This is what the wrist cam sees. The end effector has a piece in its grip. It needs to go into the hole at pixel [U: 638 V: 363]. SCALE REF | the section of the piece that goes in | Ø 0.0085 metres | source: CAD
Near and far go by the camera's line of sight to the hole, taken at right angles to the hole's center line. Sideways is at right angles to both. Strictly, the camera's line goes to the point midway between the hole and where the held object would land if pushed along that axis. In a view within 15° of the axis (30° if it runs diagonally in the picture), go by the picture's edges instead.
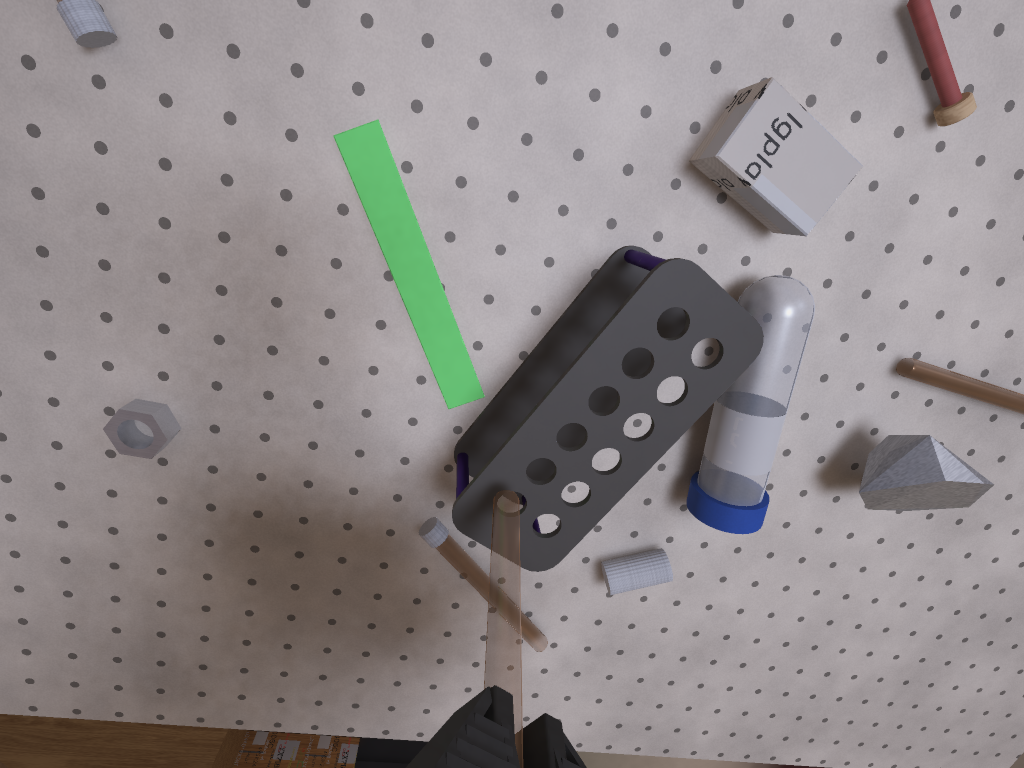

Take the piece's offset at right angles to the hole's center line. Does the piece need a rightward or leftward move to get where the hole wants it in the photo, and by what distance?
Rightward, 57.0 mm
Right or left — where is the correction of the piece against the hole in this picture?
Right
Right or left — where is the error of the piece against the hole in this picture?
Left
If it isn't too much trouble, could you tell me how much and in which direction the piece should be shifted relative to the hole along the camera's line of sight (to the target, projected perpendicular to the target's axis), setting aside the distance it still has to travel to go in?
21.0 mm toward the camera
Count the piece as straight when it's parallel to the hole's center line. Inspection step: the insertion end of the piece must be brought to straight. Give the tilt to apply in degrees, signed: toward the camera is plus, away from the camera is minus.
-6°
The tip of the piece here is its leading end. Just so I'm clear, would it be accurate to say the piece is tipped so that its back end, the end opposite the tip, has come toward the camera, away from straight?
No
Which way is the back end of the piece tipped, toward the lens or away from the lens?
Away from the lens
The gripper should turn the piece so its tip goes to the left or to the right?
So the tip goes to the left.
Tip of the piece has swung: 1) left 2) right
2
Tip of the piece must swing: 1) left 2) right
1
